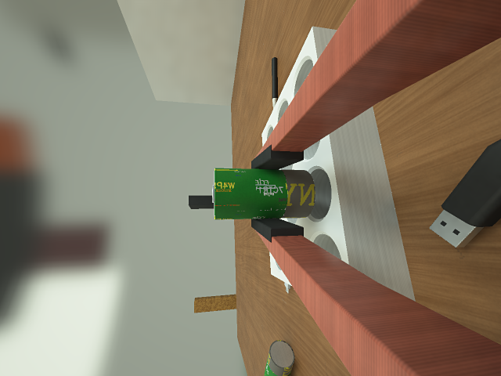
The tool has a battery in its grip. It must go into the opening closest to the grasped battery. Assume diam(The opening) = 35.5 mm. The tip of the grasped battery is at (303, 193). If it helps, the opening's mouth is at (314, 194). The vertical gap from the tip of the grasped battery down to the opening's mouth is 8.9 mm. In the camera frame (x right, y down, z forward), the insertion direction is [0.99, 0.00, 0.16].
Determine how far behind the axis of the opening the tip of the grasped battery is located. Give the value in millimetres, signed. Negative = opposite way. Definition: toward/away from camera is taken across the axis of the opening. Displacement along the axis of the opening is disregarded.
-1

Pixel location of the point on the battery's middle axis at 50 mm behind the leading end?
(231, 193)

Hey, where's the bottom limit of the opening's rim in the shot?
(314, 219)

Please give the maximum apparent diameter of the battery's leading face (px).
48 px

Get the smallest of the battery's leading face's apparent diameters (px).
23 px

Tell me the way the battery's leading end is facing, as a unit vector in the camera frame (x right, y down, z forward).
[0.99, 0.00, 0.16]

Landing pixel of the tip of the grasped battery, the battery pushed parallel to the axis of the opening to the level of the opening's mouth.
(315, 193)
